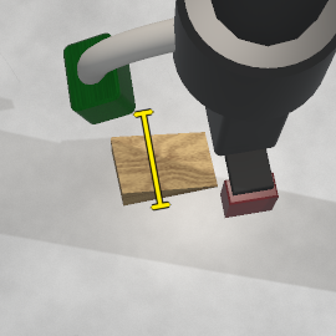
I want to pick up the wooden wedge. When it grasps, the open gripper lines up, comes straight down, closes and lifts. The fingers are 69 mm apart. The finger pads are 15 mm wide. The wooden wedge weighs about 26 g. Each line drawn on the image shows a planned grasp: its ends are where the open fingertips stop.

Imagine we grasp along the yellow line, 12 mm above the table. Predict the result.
It's held firmly, and lifts cleanly.
